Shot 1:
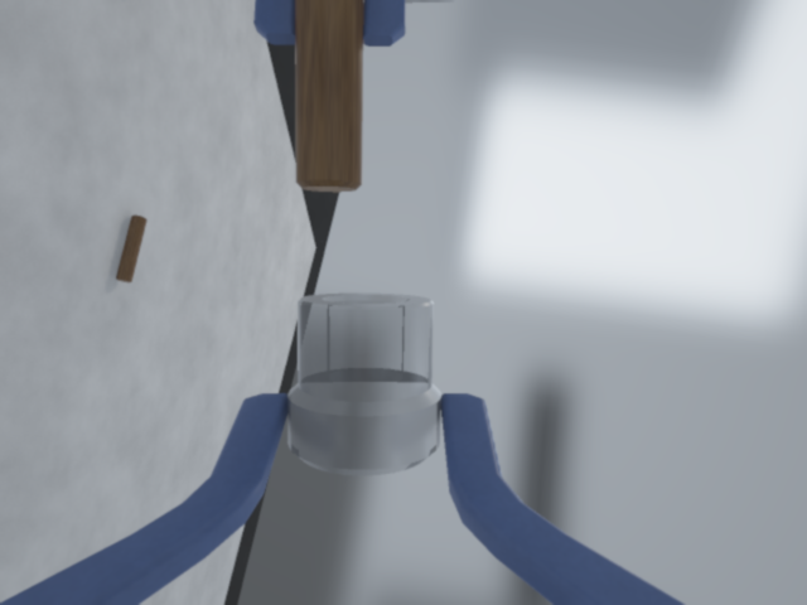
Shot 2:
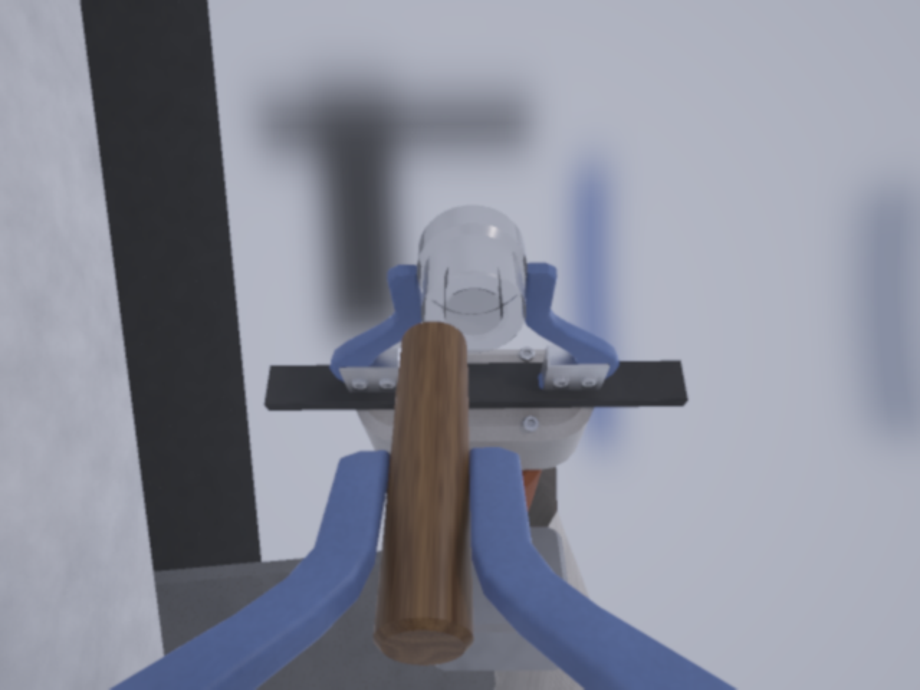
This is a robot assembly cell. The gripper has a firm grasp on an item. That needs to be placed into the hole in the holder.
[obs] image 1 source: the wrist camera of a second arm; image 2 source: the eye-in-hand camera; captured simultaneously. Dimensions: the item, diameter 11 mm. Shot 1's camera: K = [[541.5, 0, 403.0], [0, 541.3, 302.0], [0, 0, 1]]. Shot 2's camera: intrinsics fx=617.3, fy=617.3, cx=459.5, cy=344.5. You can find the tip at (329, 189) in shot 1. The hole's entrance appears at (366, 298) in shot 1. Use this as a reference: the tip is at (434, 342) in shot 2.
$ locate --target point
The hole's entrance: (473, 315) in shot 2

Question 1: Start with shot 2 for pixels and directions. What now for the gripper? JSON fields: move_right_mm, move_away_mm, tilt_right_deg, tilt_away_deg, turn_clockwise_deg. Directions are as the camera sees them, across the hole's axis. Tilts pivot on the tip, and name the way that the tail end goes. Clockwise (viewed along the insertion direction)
{"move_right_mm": 7.2, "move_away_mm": 8.6, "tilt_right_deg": 0, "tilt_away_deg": 0, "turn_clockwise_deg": 0}
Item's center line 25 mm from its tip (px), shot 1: (329, 33)
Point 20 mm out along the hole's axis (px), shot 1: (367, 167)
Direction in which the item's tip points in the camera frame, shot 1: [-0.02, 0.99, 0.11]
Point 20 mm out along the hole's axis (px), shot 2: (476, 388)
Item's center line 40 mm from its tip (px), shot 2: (426, 565)
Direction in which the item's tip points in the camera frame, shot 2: [-0.01, -0.67, 0.74]
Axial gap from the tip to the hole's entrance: 17.5 mm
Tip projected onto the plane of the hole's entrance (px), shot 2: (436, 280)
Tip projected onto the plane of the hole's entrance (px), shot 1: (329, 293)
